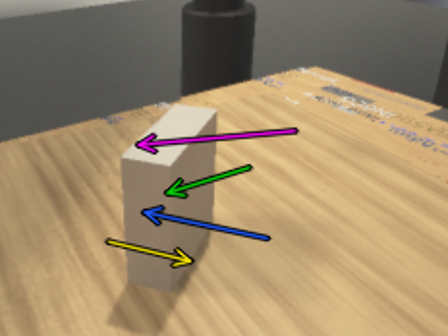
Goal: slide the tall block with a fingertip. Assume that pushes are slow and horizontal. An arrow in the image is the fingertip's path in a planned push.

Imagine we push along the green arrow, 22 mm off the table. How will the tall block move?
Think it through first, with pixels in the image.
The push goes from (249, 167) to (168, 192).
In the image, it goes mostly left.
The center of mass is at (173, 193). Projected to the push's height, it's at (173, 210).
The push's line passes above the center of mass.
Pushing left, above the center of mass, turns it counterclockwise.
Answer: It slides, and turns counterclockwise by about 25° (seen from above).
